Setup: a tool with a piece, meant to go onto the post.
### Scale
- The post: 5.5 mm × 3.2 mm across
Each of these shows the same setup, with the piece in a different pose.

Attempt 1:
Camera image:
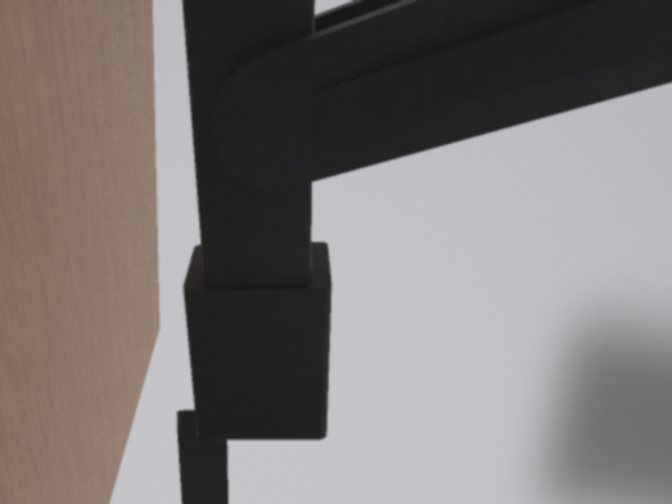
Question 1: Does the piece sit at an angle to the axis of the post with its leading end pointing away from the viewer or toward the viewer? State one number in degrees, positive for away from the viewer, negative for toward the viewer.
1

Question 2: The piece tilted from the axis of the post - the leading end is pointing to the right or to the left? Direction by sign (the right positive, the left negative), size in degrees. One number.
2

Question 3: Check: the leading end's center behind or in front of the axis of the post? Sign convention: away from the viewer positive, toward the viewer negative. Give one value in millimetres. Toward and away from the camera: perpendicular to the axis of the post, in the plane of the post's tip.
-0.4

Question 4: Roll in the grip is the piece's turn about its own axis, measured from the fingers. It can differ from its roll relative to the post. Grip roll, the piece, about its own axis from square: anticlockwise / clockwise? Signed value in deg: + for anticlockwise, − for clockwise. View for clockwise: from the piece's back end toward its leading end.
0

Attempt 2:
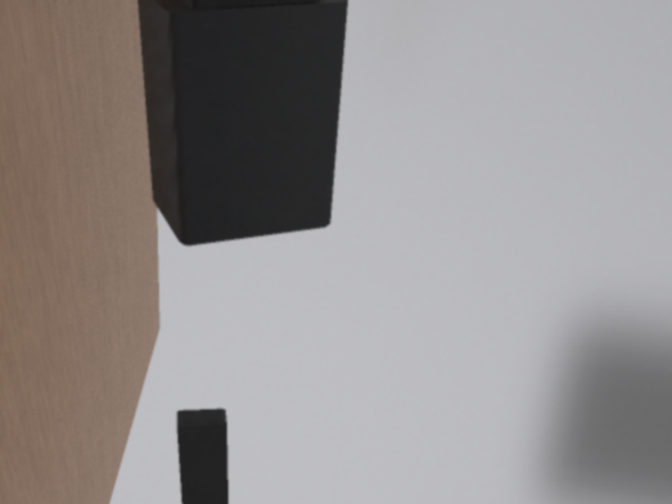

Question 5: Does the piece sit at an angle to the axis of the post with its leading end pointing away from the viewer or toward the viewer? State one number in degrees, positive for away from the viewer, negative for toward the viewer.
4

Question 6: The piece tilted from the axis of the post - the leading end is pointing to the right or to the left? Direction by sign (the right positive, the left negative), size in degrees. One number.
0

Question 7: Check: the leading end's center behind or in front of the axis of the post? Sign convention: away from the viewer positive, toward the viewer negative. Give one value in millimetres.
-2.7

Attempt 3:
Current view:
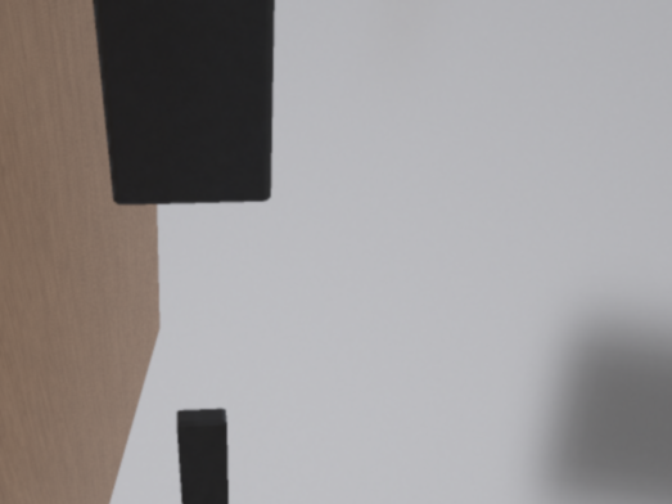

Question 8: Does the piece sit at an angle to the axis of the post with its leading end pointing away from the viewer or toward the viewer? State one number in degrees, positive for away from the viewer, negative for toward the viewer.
0

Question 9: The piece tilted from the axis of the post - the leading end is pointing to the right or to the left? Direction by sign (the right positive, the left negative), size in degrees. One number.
0

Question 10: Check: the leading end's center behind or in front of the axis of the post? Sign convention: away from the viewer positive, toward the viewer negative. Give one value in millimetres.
0.0
